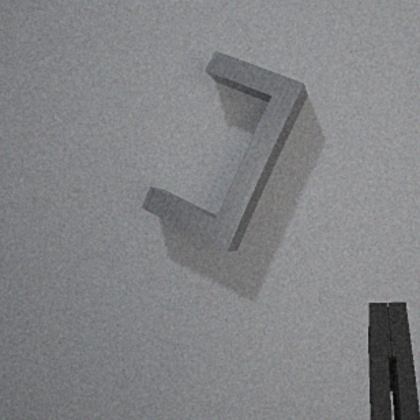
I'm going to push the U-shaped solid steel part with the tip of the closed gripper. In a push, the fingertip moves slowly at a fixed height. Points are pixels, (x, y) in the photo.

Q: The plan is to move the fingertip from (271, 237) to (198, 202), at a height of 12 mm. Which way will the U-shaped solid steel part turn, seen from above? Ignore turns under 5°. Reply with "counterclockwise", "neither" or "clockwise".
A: clockwise
